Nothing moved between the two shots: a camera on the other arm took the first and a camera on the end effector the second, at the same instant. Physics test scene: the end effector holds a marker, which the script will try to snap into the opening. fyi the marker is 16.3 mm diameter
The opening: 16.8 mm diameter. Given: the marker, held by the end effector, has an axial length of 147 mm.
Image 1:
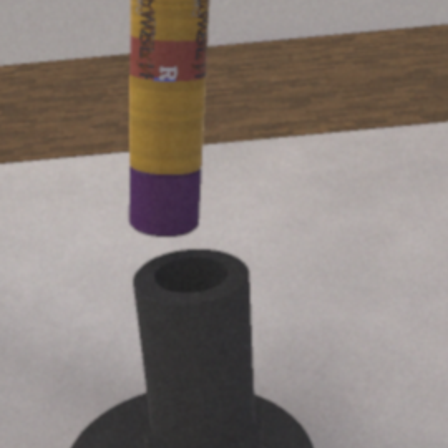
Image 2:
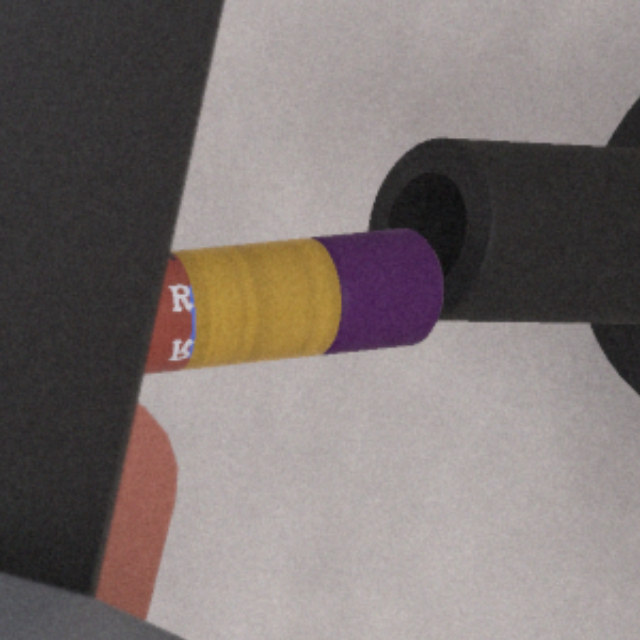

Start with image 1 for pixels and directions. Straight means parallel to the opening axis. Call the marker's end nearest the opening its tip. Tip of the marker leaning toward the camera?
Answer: Yes
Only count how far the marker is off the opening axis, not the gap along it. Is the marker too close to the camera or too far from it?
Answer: Too far
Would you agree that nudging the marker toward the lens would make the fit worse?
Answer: No
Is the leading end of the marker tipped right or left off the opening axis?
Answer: Left
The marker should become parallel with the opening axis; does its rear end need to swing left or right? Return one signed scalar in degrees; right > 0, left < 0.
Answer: -7
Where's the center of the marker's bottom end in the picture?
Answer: (164, 226)
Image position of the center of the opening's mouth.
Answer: (190, 274)
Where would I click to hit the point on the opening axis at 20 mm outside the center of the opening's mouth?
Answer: (184, 191)
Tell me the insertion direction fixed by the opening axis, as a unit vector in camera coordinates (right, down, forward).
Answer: [0.08, 0.85, 0.52]
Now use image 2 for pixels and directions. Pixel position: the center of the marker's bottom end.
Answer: (411, 286)
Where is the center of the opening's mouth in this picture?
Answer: (424, 230)
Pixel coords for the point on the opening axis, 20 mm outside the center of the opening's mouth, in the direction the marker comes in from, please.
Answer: (299, 226)
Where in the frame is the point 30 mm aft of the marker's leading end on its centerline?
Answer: (201, 308)
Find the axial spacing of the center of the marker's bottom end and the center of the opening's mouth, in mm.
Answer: 8 mm
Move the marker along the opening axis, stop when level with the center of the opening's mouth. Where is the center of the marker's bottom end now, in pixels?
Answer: (459, 287)
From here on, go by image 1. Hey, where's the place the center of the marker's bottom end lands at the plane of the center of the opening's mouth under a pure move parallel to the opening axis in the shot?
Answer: (166, 255)
